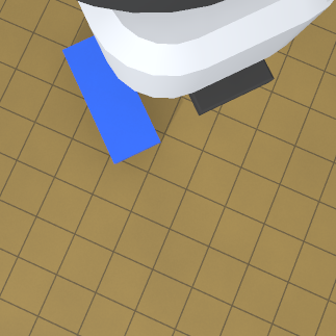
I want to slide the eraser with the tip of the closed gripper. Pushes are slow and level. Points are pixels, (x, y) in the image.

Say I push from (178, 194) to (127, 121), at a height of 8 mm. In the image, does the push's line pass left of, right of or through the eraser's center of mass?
Through it

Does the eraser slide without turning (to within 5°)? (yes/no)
yes
